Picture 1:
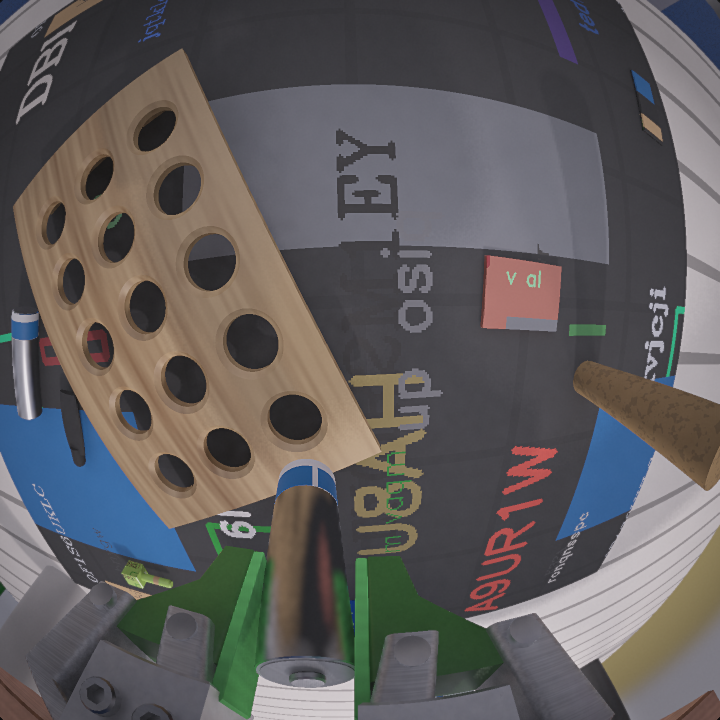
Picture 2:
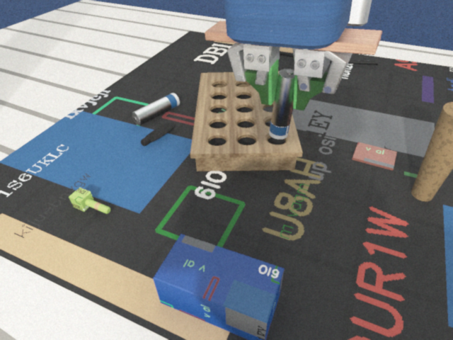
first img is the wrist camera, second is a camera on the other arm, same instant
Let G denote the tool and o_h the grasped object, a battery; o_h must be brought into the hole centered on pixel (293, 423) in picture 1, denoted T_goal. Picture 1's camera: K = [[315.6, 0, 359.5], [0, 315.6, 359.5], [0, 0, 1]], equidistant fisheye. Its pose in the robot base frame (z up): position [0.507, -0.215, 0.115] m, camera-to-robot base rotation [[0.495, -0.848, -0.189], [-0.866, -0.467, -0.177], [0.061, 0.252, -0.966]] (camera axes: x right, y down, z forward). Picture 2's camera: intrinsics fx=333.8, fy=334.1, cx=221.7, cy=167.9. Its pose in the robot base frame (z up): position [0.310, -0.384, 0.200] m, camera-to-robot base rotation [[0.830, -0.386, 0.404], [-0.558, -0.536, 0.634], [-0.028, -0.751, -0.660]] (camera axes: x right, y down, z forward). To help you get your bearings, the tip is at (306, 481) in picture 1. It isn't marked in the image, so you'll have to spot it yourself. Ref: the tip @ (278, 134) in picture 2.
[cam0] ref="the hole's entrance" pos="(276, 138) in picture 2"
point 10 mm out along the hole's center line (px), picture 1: (288, 440)
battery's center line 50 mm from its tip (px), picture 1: (307, 675)
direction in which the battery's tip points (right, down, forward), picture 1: [-0.13, -0.23, 0.96]
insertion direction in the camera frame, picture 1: [-0.06, -0.25, 0.97]
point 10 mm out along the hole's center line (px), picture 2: (277, 127)
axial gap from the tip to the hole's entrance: 12.1 mm
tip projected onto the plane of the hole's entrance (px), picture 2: (277, 146)
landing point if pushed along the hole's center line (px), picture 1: (310, 456)

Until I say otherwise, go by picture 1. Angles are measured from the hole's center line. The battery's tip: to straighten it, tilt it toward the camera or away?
Toward, by 2.0°.

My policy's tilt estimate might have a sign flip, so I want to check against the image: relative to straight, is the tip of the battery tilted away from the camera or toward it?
The tip is tilted away from the camera.

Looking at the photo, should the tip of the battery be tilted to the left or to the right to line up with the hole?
To the right.

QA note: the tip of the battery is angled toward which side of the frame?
Left

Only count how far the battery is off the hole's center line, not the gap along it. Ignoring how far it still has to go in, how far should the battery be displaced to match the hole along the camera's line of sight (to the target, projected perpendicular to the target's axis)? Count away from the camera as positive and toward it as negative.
-9.5 mm

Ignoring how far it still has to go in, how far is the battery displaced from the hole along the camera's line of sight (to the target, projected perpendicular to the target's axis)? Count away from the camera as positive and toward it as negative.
+9.5 mm

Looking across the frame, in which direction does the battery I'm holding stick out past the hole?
To the right.
